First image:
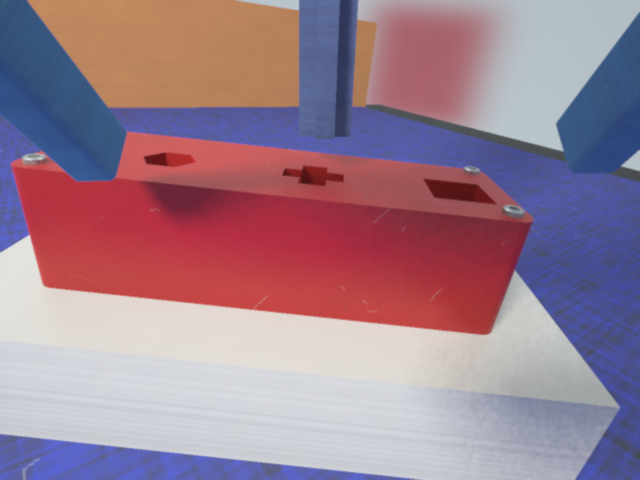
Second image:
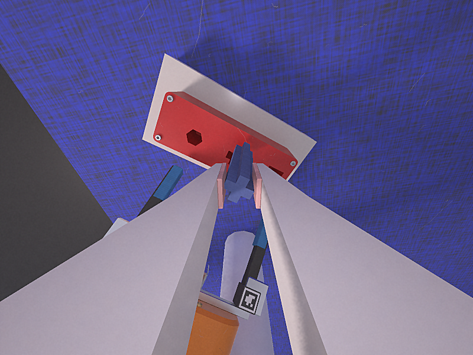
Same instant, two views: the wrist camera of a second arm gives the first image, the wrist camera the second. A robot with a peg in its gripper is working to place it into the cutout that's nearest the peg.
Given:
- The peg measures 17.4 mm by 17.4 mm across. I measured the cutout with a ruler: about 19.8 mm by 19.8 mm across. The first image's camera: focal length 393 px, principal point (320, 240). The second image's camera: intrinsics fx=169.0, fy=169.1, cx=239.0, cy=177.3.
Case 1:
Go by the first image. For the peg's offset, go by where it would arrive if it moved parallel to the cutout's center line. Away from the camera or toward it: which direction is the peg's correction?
Toward the camera.
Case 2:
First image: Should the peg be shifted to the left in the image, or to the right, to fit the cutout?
It should be shifted to the left.
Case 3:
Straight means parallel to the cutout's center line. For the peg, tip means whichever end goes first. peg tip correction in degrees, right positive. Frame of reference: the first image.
-4
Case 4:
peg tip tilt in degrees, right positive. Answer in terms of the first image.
4
